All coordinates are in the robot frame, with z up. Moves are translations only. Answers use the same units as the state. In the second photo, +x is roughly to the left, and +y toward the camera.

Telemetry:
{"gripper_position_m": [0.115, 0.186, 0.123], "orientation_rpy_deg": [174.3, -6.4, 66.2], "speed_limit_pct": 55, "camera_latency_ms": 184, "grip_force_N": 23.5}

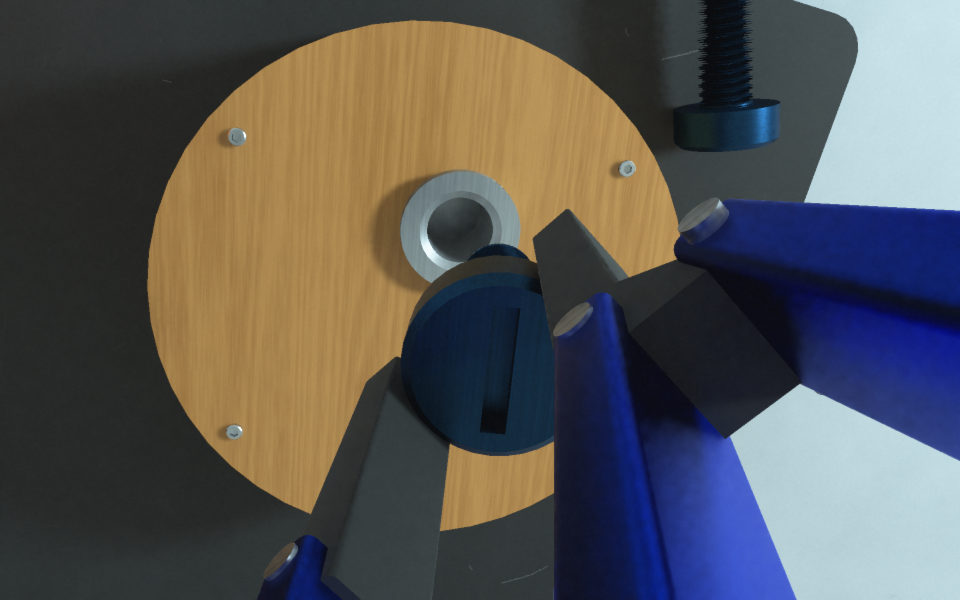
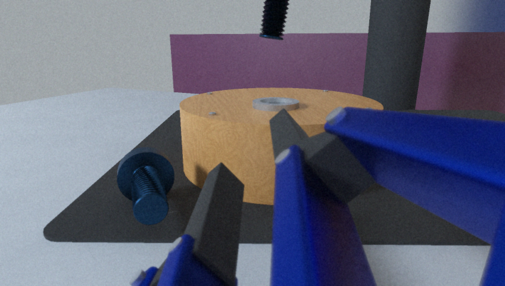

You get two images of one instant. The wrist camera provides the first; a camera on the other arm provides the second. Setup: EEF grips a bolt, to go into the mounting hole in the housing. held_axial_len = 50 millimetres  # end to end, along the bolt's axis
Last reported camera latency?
184 ms
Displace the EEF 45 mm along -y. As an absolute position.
[0.115, 0.141, 0.123]
